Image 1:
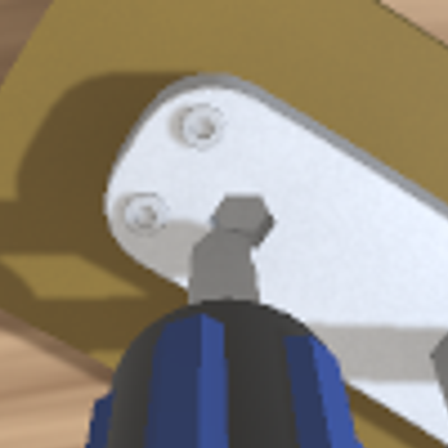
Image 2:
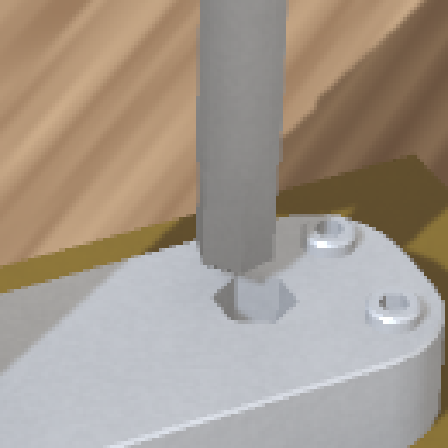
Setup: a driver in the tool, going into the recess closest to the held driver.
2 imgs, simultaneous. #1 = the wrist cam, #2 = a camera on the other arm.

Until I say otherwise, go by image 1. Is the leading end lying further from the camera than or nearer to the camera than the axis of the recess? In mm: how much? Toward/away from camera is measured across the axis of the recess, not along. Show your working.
Image 1: leading end at (222, 255), recess at (242, 221)
Image 2: leading end at (234, 253), recess at (255, 299)
Let g be the gap along the axis, d the offset away from image 1's camera, and s the offset to the right in image 1
s ≈ -2.2 mm
In image 1 it looks 3.7 mm out along the axis: 0.26 g + 0.97 d + 0.02 s = 3.7
In image 2 it looks 3.9 mm out along the axis: 0.8 g + 0.29 d - 0.53 s = 3.9
Solving: g = 2.2 mm, d = 3.3 mm
Answer: 3.3 mm further
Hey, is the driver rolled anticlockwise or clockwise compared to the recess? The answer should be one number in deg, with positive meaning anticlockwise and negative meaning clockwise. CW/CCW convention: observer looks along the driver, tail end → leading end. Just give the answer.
-17
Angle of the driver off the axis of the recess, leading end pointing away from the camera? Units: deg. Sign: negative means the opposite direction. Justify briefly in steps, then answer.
If it were straight, the driver would be seen about 16° from end-on
It's seen about 15° from end-on
Its tail end leans 16 - 15 = 1° nearer to the camera, so its leading end points further from the camera
Answer: 1
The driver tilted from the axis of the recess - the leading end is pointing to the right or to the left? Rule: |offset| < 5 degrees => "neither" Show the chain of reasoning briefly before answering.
Leading end at (222, 255)
50 mm back along its center line: (227, 408)
If it were straight, that would be at (224, 422)
The difference has a component of 3.4 px to the right
At about 12.45 px/mm, that's 3.4 / 12.45 = 0.3 mm
Its tail end leans asin(0.3 / 50) = 0° that way
Answer: neither
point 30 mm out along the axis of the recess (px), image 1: (246, 302)
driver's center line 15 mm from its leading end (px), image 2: (239, 106)
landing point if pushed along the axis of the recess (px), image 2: (234, 274)
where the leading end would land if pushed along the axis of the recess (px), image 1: (222, 250)
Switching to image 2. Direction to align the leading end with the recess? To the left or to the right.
right
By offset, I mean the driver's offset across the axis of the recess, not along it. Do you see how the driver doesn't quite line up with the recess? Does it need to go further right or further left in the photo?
It needs to go further right.
